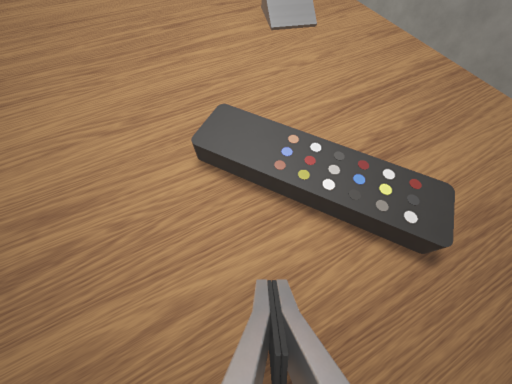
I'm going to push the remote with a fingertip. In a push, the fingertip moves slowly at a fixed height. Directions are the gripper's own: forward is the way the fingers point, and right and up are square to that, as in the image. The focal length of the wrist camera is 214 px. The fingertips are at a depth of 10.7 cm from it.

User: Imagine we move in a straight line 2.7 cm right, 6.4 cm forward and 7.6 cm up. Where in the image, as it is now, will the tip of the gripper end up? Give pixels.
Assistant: (304, 143)

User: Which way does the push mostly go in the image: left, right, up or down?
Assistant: up

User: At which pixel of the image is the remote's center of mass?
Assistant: (312, 170)

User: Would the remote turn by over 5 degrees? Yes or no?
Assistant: Yes
